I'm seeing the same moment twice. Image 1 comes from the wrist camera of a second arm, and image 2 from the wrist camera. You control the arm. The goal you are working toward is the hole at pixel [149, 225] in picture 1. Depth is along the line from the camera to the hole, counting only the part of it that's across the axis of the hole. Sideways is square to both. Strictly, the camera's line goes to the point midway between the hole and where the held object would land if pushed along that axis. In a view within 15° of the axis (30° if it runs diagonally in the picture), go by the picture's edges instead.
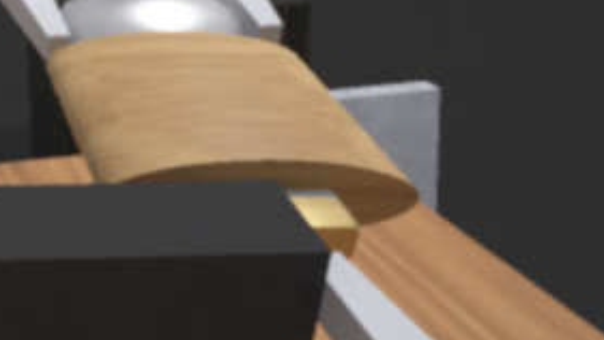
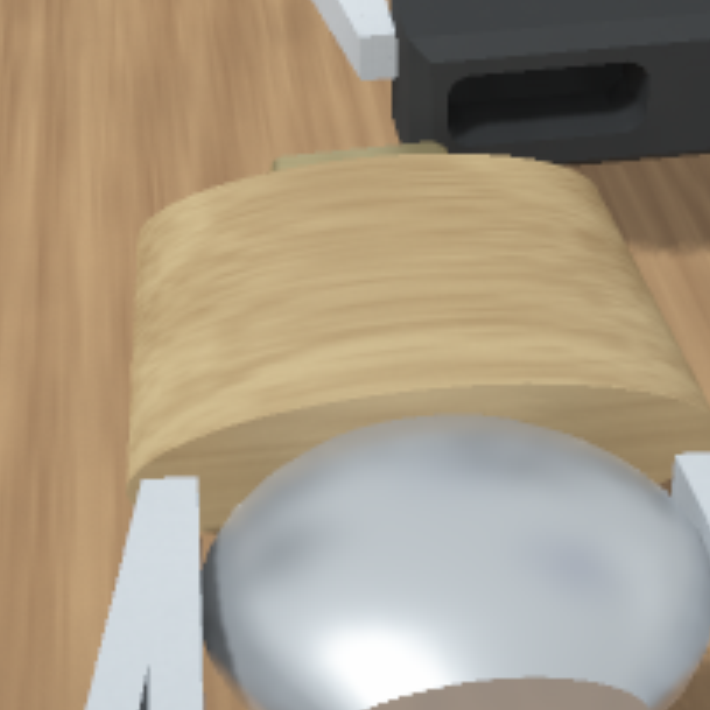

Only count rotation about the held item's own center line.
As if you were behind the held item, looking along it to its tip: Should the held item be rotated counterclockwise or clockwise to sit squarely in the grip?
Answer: Clockwise
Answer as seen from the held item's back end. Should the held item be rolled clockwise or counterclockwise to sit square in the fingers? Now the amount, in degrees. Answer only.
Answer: 4 degrees clockwise
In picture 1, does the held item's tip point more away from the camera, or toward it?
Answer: Toward
